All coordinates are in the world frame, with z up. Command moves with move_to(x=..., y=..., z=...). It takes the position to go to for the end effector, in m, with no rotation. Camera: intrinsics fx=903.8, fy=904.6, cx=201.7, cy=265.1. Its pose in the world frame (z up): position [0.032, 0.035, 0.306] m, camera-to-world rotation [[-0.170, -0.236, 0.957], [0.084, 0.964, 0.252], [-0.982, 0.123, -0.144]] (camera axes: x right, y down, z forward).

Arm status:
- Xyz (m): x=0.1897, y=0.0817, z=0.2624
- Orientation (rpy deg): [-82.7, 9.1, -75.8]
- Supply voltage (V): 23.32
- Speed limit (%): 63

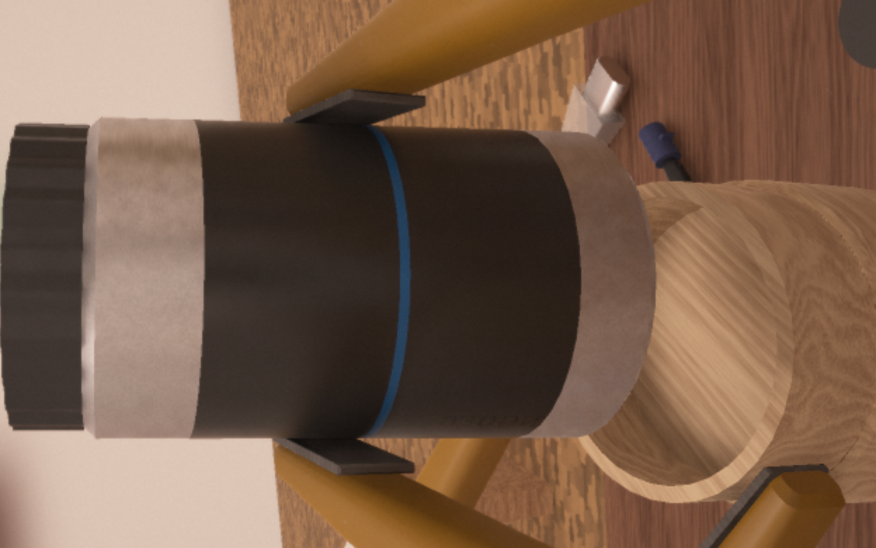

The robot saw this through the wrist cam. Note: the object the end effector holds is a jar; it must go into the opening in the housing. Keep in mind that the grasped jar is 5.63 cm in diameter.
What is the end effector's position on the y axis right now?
0.0817 m

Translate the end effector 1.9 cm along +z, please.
move_to(x=0.1897, y=0.0817, z=0.2814)

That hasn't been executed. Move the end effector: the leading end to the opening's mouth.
move_to(x=0.1968, y=0.0982, z=0.2404)
